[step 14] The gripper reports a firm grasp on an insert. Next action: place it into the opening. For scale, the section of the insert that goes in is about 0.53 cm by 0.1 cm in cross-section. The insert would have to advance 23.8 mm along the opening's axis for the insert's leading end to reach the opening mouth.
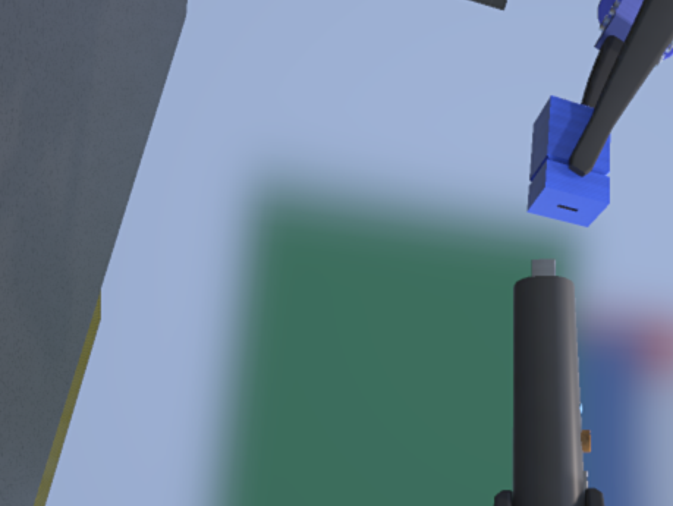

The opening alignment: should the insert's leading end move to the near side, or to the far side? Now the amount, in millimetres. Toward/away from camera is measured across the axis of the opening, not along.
16.2 mm to the far side
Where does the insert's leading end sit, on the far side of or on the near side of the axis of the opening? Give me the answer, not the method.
near side
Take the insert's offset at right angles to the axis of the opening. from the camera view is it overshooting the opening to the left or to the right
to the left
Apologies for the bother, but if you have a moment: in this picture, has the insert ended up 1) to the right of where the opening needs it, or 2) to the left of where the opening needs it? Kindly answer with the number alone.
2
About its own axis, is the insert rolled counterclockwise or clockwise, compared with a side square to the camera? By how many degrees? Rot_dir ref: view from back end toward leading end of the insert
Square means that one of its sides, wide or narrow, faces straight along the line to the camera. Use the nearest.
Can't tell exactly from this view: probably between 8.0 degrees clockwise and 21.0 degrees counterclockwise. A closer look or another angle would help.
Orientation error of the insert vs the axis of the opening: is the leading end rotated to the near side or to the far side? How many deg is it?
5.2 degrees to the far side
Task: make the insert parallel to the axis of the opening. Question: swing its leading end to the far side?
no
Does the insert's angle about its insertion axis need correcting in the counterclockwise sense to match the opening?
No.
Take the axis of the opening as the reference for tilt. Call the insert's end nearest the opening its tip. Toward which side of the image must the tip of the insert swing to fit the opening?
Right
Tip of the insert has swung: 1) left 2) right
1
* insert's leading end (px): [543, 260]
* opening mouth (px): [567, 208]
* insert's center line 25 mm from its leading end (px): [545, 364]
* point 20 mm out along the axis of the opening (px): [564, 278]
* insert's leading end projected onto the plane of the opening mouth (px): [548, 170]
